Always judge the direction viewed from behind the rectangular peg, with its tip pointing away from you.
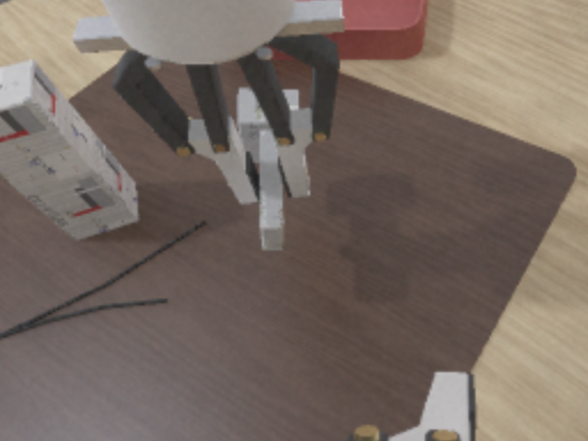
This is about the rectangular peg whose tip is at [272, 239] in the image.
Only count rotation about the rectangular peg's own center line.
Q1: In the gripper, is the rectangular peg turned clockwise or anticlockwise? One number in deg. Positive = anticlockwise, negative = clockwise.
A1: 9
